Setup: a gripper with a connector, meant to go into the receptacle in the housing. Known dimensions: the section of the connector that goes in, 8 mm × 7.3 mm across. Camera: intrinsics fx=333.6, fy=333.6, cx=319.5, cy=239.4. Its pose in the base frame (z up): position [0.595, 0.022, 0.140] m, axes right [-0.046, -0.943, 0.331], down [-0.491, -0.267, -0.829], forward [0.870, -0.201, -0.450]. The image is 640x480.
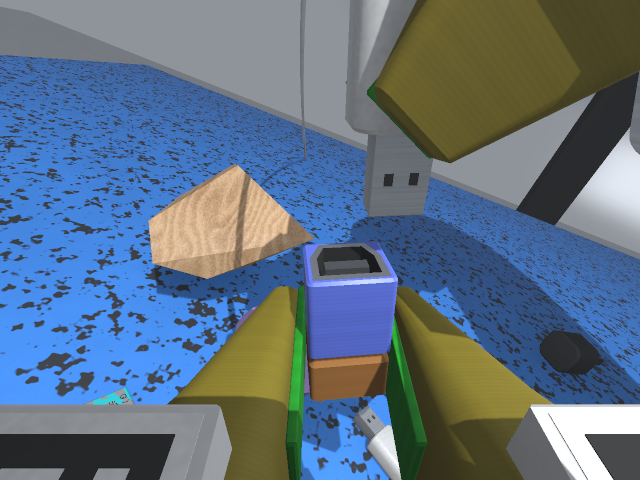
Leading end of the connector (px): (389, 205)
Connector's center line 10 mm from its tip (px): (397, 140)
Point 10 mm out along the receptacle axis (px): (348, 193)
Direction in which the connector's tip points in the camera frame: [0.00, 0.85, 0.53]
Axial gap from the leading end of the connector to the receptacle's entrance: 5.8 mm
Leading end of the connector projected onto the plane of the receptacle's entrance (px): (386, 239)
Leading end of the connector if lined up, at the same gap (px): (347, 223)
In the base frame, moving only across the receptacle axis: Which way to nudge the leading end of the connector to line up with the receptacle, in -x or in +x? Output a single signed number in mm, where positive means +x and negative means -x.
-6.1
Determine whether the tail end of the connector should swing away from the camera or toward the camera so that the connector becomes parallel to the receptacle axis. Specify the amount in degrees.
Away, 5 deg
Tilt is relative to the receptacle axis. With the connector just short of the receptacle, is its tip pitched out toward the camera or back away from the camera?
Back away from the camera
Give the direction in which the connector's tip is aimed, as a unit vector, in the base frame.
[0.04, -0.33, -0.94]
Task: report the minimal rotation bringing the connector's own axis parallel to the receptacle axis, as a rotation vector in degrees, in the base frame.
[-1, 5, -2]
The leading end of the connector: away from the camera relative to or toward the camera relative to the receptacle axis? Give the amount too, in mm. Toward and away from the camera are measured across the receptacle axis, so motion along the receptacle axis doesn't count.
Away, 7.4 mm
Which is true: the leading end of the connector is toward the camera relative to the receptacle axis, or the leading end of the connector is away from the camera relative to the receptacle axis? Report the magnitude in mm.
Away, 7.4 mm
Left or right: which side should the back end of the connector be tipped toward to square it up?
Left
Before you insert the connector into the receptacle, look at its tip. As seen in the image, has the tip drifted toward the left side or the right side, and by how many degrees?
The left side, 2 degrees
